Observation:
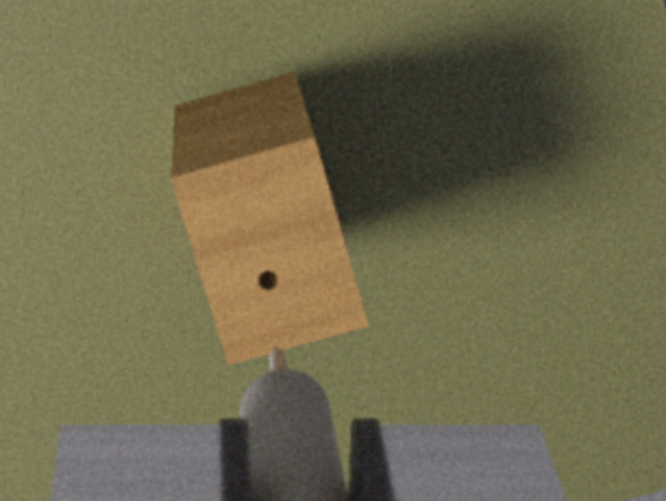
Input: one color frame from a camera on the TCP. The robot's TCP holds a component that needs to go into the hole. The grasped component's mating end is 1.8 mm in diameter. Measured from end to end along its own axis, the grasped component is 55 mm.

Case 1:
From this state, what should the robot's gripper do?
It's lined up and straight, so push it straight in.
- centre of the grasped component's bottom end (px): (276, 346)
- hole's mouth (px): (267, 280)
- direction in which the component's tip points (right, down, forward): [0.00, -0.18, 0.98]
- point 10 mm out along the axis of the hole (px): (271, 309)
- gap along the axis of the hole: 22 mm
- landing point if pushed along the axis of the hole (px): (266, 278)
